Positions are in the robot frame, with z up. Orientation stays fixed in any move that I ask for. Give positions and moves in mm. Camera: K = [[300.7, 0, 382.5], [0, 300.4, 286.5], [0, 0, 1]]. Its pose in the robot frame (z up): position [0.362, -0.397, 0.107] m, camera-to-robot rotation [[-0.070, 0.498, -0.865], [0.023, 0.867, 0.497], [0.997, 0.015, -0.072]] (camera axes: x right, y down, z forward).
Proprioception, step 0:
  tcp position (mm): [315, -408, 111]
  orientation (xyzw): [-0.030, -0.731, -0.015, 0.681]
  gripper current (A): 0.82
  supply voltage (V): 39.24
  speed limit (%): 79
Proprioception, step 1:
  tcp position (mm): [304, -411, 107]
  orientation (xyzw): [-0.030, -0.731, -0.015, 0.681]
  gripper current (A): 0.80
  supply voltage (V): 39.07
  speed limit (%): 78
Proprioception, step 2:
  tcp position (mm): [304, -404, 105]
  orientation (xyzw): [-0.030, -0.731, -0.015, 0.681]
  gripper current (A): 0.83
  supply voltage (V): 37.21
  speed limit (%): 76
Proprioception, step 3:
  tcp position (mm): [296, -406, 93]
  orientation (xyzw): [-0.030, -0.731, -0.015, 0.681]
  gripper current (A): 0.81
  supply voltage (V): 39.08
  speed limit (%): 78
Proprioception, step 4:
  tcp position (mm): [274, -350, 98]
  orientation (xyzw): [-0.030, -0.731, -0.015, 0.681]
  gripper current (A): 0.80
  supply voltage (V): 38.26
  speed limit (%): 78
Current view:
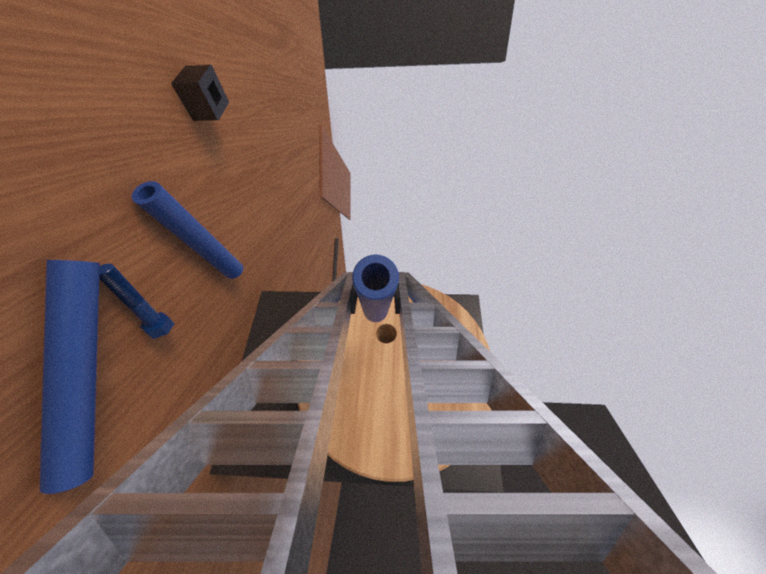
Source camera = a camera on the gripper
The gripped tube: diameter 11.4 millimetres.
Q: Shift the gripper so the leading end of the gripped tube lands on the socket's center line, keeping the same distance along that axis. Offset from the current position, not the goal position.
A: [-5, -3, 3]
